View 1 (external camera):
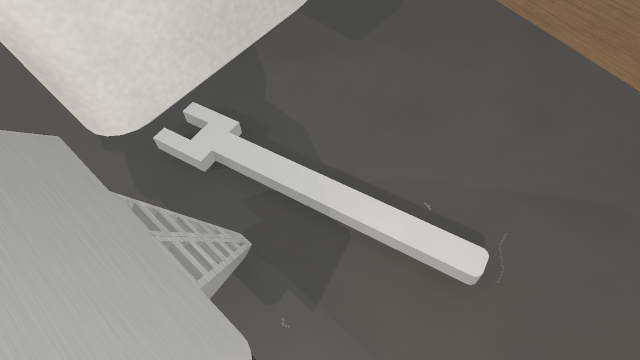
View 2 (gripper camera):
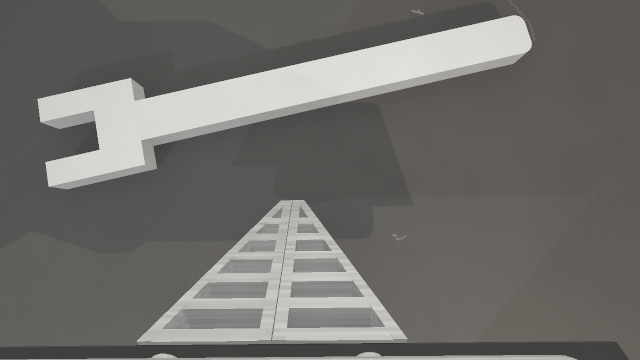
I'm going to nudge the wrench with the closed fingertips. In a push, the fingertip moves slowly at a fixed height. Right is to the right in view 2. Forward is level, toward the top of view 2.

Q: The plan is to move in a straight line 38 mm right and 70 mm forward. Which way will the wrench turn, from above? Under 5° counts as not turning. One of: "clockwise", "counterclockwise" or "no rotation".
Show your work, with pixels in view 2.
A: The push goes from (293, 208) to (406, 3).
In view 2, it goes mostly up.
The center of mass is at (267, 95).
The push's line passes right of the center of mass.
Pushing up, right of the center of mass, turns it counterclockwise.
Answer: counterclockwise

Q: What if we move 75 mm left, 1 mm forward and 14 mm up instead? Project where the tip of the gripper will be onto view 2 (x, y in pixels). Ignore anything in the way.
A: (22, 201)
